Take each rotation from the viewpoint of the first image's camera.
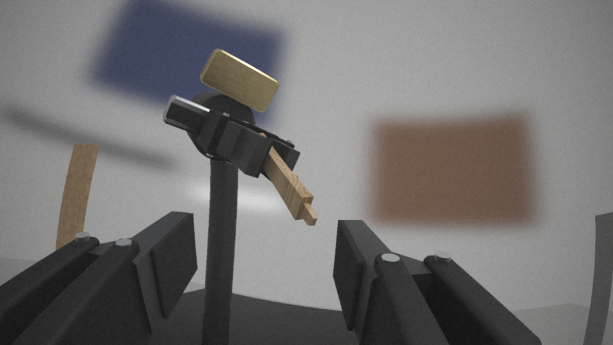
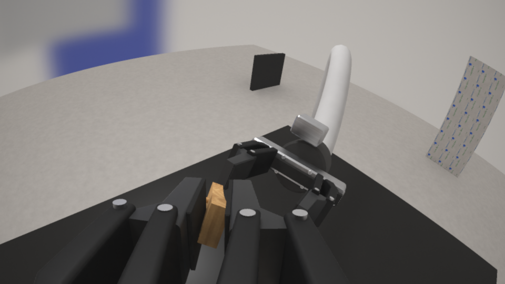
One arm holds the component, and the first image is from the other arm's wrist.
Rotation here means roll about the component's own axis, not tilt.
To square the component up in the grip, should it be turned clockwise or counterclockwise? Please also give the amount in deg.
clockwise, 18°
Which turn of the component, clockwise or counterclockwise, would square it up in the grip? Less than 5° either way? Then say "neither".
clockwise
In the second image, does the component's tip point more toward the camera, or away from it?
away
